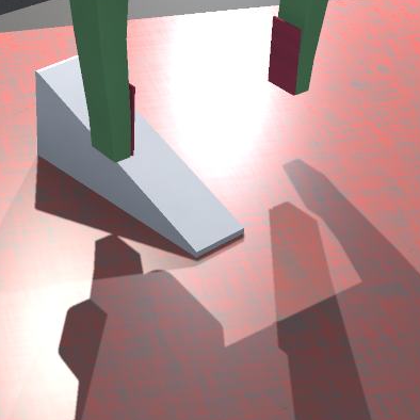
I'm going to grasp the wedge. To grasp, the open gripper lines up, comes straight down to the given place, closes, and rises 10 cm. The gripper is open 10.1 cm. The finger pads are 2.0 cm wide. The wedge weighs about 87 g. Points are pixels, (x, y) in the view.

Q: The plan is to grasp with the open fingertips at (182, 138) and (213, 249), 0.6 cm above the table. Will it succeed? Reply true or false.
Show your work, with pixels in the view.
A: Way in: clear.
The fingers overlap it by 1.6 cm from their tips.
They meet a corner or a slope.
That's too steep for friction to hold.
Answer: false
